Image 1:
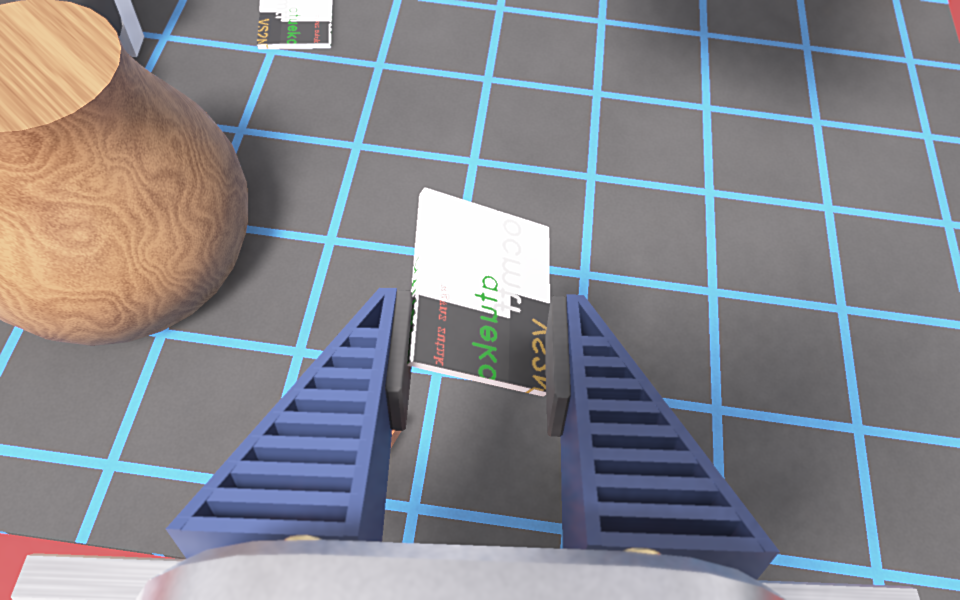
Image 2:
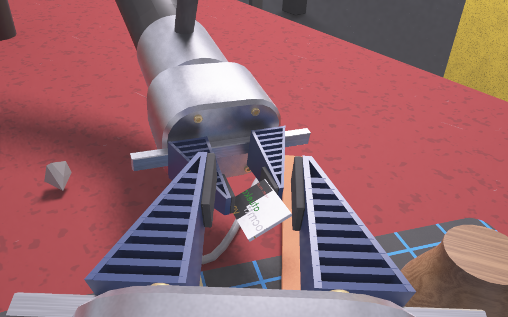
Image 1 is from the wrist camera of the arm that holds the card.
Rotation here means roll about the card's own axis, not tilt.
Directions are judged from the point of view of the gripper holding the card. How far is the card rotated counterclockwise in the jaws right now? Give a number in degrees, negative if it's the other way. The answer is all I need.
-25
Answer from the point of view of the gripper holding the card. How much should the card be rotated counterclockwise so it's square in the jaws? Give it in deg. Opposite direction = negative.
+25
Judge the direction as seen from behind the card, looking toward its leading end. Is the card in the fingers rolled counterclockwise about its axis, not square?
no
